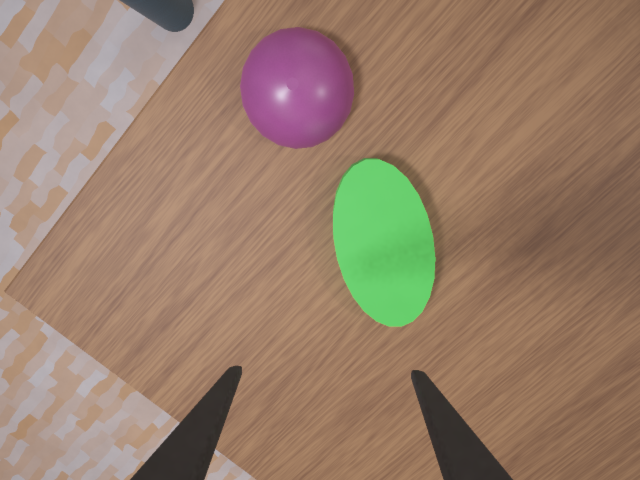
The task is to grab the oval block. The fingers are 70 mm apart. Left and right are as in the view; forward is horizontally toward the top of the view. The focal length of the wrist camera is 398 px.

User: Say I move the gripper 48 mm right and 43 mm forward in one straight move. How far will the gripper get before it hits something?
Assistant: All the way

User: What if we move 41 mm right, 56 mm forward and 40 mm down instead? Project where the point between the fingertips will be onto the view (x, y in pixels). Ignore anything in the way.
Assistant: (413, 219)
